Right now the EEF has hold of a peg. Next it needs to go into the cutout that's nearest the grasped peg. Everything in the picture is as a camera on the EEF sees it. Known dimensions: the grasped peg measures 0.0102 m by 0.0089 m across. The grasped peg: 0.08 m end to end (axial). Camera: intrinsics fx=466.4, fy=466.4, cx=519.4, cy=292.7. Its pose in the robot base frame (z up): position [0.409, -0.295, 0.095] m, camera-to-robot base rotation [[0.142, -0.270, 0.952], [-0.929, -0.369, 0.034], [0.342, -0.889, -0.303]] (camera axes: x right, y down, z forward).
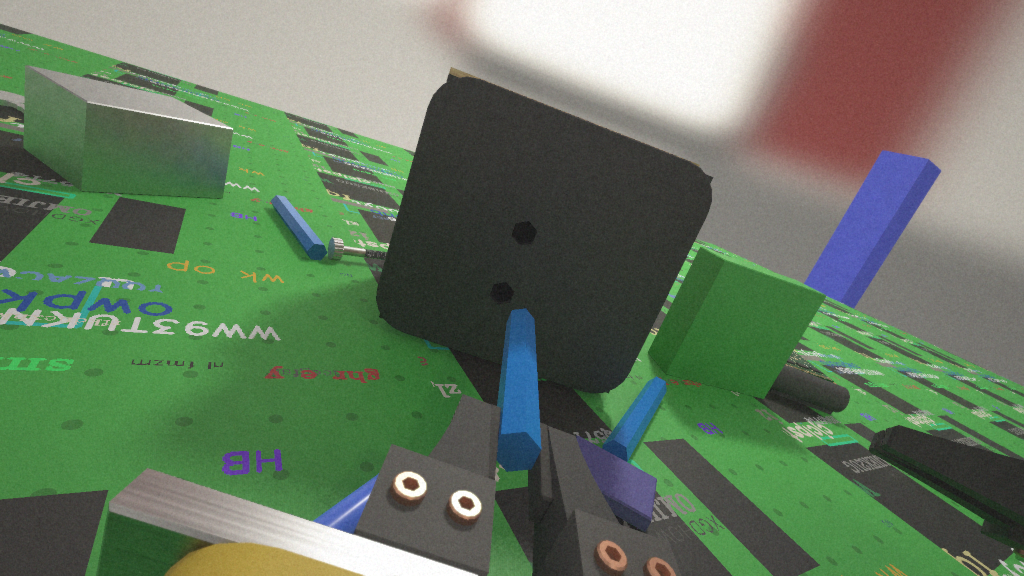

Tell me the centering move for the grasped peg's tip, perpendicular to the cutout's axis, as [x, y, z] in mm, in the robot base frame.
[-1.2, 8.2, -0.2]

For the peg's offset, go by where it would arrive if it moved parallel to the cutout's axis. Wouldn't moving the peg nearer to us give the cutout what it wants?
Yes

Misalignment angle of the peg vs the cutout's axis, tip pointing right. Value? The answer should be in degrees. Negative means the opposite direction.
0

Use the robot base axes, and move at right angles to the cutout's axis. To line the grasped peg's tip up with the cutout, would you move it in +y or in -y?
+y

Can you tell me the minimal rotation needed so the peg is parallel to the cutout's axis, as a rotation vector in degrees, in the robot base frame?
[0, -2, 1]

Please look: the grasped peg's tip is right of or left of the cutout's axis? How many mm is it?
8 mm right

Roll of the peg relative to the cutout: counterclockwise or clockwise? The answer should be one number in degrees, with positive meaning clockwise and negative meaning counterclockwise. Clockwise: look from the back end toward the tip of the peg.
3

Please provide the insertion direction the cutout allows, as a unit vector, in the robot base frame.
[0.99, 0.14, 0.00]

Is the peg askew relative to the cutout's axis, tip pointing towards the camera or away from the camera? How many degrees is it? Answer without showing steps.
3° away

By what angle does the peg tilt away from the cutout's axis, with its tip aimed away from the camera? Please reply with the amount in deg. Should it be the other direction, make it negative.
3

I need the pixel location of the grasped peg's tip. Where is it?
[520, 320]

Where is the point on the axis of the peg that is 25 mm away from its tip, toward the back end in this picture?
[519, 347]

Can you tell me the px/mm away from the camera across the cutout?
2.3

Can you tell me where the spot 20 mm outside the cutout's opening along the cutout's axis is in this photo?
[499, 310]

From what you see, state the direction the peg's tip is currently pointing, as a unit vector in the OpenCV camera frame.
[0.01, -0.28, 0.96]

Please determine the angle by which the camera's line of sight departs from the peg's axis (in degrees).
19

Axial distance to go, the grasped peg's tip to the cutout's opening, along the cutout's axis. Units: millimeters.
23 mm

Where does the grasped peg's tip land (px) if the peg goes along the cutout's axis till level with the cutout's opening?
[520, 299]

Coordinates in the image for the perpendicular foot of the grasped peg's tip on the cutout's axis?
[499, 313]
